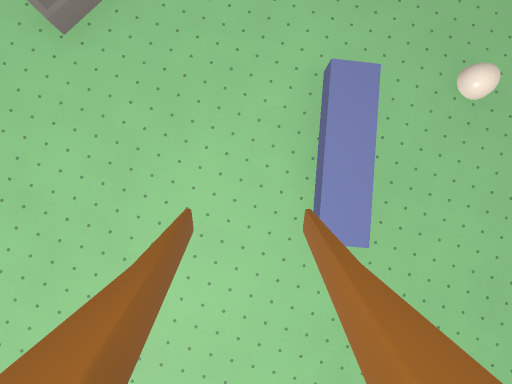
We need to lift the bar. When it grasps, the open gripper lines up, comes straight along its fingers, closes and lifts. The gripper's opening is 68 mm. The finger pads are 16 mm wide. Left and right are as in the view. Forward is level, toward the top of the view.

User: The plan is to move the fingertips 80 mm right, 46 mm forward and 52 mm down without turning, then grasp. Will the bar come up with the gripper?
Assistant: Yes.

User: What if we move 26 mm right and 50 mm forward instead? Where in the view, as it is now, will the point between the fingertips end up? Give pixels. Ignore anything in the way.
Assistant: [290, 139]

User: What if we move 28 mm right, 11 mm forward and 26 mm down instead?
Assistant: [285, 200]

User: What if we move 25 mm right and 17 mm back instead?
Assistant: [290, 247]

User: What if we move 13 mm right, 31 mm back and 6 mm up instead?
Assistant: [271, 273]

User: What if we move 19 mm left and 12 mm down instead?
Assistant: [219, 217]

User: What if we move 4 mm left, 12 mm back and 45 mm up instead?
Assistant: [237, 262]

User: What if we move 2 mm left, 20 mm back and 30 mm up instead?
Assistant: [243, 269]
